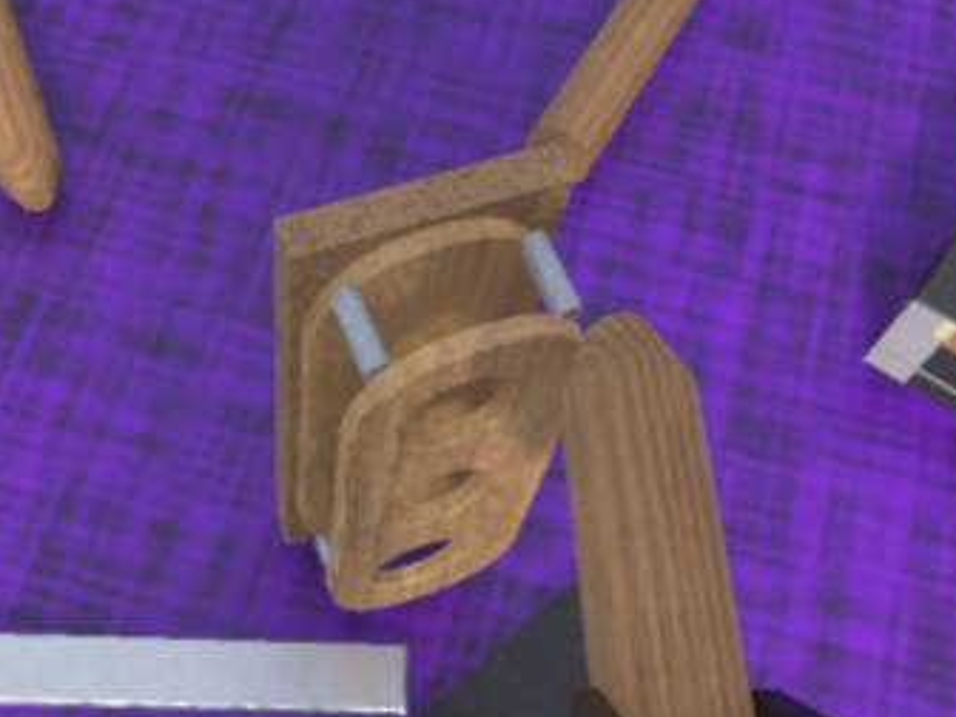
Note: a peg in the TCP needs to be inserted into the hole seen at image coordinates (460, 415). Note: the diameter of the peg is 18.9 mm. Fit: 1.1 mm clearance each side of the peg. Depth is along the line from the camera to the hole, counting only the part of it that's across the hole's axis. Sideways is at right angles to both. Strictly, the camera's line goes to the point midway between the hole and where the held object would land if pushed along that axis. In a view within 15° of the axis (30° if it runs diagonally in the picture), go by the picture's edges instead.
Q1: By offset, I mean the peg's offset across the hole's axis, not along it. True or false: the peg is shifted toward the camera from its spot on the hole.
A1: True
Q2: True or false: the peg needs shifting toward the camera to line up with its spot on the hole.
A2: False
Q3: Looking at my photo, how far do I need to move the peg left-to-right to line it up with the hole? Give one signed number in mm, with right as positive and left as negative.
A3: -27 mm
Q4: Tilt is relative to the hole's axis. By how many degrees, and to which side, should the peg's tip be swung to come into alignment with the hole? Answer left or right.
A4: 16 degrees, left
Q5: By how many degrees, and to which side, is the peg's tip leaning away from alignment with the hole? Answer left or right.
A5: 16 degrees, right
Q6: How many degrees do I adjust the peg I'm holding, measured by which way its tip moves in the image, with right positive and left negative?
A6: -16°
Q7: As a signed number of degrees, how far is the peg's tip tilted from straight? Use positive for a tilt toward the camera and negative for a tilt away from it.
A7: -11°
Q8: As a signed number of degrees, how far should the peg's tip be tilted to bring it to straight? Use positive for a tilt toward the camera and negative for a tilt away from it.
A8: +11°
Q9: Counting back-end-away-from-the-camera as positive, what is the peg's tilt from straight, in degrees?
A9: -11 degrees
